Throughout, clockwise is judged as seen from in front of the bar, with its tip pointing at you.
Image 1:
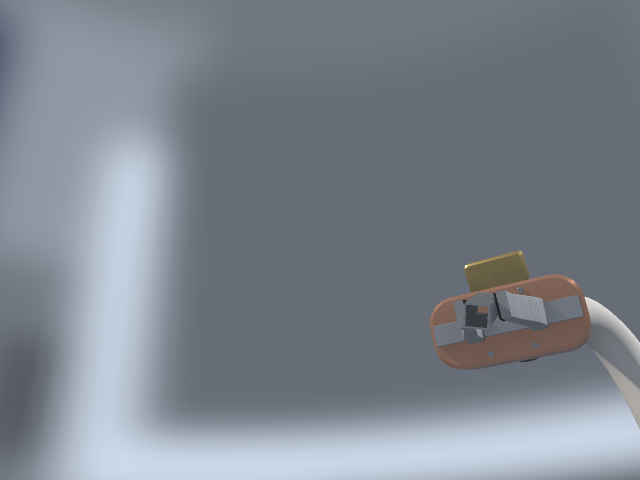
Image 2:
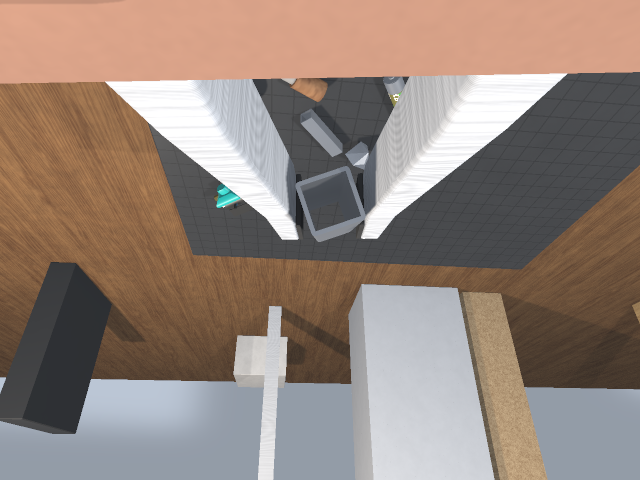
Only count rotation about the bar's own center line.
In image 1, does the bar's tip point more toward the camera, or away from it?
Toward

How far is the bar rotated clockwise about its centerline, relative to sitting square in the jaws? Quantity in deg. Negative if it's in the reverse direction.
18
